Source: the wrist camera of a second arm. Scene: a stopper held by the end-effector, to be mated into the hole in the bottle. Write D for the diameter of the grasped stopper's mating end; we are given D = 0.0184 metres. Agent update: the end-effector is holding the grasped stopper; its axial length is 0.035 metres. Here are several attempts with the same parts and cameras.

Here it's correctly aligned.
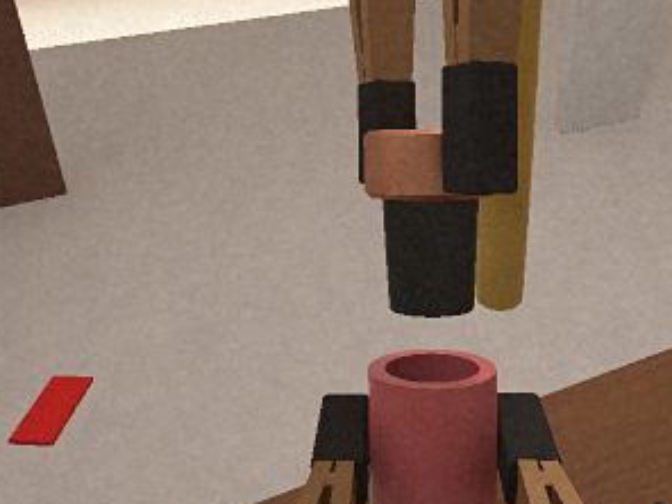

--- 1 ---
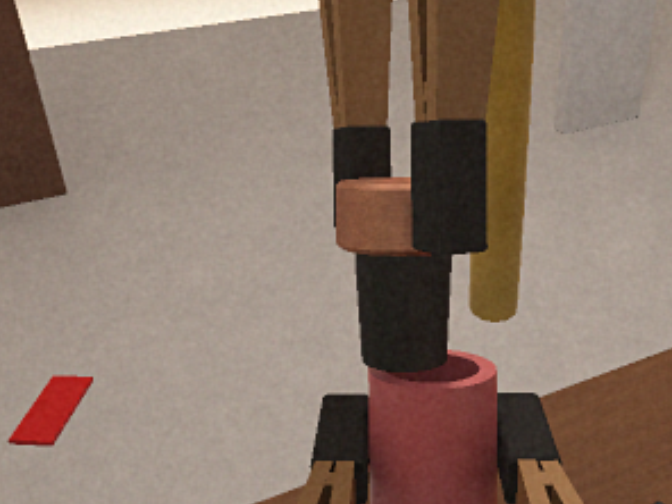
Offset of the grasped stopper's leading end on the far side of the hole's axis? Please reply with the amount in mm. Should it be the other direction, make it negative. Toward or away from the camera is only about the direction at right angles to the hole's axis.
-2.2
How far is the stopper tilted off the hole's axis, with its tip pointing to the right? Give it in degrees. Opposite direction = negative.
0
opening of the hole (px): [432, 367]
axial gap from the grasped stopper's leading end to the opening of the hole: 2.3 mm

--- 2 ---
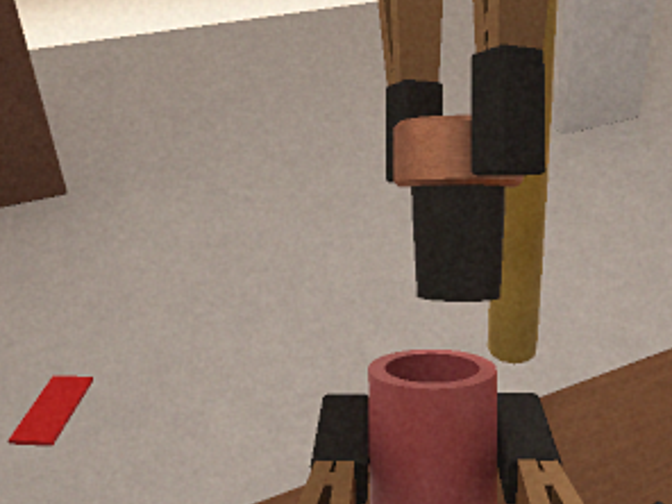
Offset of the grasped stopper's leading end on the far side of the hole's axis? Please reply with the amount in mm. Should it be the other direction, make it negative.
2.4
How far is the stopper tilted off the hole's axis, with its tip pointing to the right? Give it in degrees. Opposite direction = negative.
0
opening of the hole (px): [432, 367]
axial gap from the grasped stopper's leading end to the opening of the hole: 13.5 mm

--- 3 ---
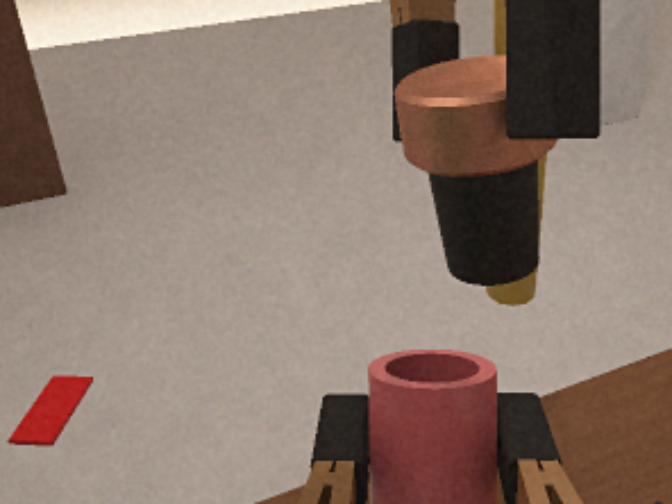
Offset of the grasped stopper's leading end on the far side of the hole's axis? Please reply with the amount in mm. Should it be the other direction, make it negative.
-9.9
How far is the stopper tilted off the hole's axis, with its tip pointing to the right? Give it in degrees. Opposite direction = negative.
6
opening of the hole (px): [432, 367]
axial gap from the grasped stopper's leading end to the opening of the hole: 22.7 mm

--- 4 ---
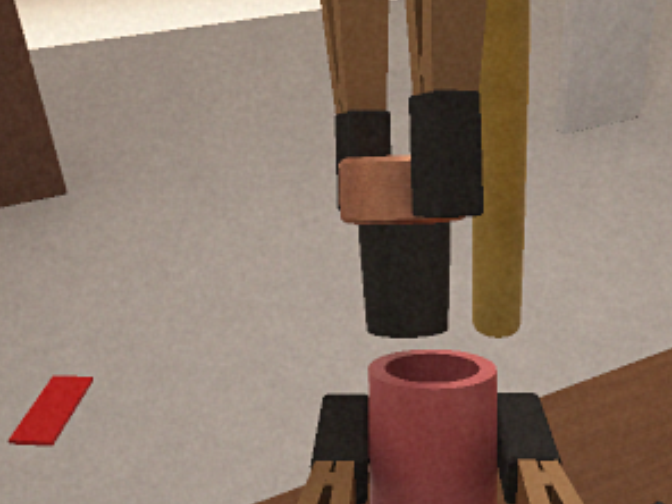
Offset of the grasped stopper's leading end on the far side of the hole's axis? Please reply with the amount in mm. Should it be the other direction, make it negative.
3.7
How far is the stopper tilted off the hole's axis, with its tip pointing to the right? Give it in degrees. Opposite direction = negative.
1
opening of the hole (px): [432, 367]
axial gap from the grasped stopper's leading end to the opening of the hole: 6.7 mm

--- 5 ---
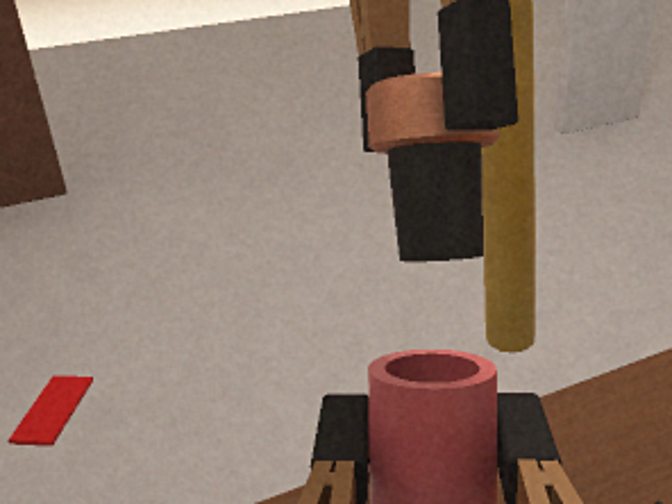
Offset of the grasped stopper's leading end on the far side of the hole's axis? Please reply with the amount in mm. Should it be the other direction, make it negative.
1.2
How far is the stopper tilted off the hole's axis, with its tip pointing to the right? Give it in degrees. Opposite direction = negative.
3
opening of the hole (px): [432, 367]
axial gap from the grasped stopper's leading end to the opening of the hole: 21.4 mm

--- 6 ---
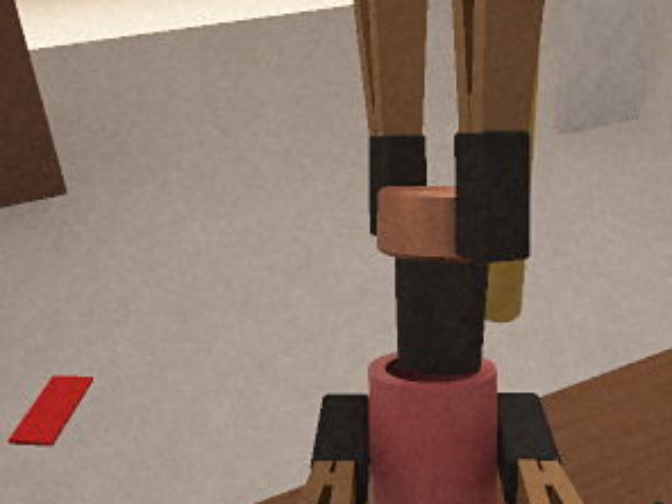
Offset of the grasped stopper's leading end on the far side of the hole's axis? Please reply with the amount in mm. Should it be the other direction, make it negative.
1.5
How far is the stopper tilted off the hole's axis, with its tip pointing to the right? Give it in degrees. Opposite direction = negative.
-2
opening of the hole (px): [432, 367]
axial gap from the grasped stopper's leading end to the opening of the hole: 0.4 mm

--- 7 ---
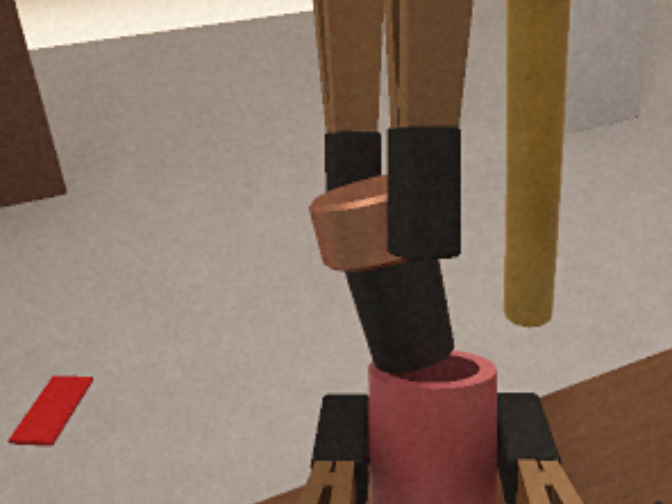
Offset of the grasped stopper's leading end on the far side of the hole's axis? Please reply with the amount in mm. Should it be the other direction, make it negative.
1.7
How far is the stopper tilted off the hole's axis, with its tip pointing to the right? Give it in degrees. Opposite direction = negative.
13
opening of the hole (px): [432, 367]
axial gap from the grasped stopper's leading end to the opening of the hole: 2.2 mm
